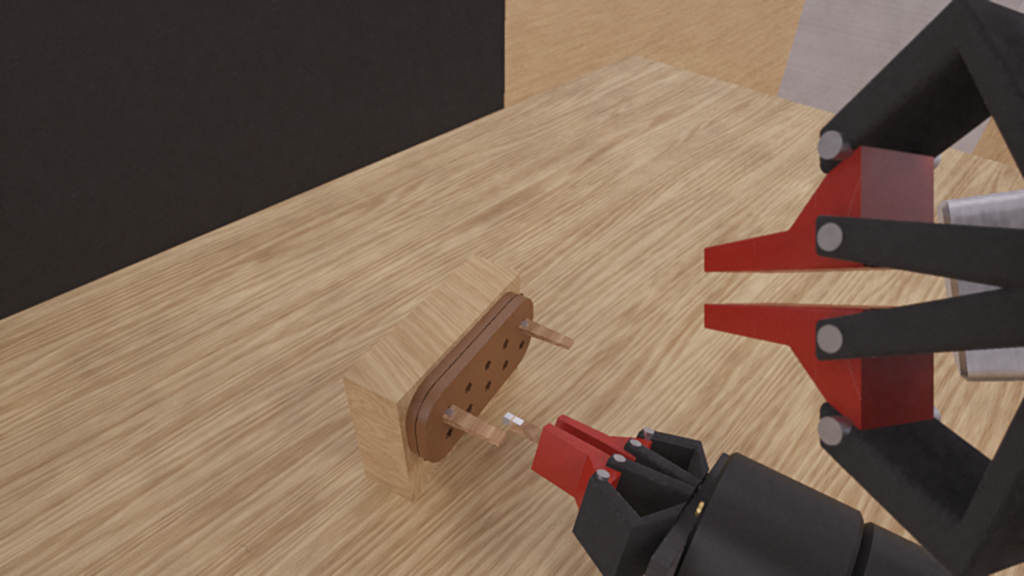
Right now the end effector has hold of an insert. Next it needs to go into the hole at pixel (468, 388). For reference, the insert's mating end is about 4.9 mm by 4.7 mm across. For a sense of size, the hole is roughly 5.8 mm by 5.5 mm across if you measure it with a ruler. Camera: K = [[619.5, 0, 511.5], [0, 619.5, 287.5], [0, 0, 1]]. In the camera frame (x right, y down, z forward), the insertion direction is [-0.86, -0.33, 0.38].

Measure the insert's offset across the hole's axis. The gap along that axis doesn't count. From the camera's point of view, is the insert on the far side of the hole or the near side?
The near side
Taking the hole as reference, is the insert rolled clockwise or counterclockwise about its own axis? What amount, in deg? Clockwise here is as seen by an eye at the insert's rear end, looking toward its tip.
Unclear from this view: somewhere between 32° clockwise and 8° counterclockwise. A closer look or another angle would help.
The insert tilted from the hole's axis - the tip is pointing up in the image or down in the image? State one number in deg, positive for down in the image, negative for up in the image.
-3
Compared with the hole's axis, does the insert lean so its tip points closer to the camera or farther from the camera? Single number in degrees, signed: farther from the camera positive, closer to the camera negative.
4
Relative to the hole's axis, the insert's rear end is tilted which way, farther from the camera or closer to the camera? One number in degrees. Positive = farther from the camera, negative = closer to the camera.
-4
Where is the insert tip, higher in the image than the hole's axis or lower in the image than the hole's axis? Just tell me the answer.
lower
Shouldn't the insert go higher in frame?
Yes
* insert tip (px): x=505, y=417
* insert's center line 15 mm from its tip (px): x=535, y=434
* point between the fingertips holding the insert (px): x=547, y=441
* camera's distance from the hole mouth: 27.9 cm
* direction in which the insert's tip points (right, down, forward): [-0.82, -0.35, 0.45]
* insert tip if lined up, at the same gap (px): x=512, y=409
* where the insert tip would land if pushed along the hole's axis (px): x=460, y=396
